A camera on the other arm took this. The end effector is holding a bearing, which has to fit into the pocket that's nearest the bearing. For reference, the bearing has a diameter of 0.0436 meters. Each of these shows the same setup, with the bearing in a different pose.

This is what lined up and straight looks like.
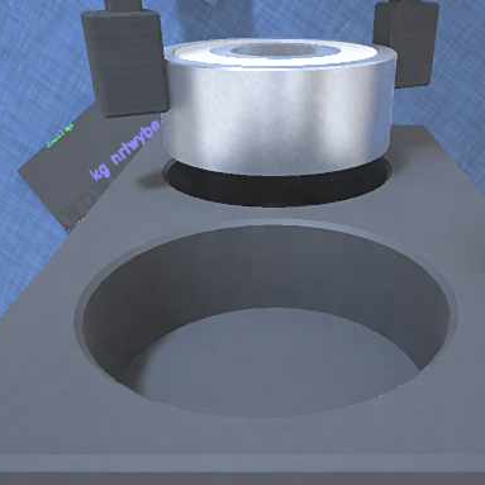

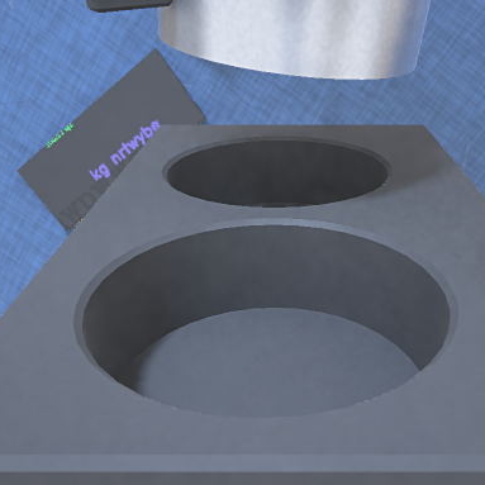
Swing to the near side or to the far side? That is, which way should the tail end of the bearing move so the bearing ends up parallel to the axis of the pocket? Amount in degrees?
3° to the far side

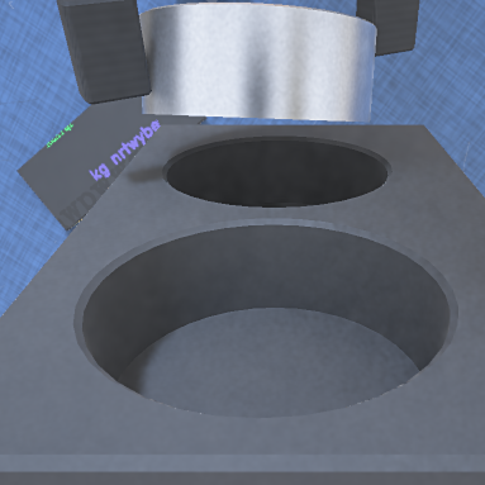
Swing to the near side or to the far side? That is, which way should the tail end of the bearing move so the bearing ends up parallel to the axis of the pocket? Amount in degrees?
13° to the near side
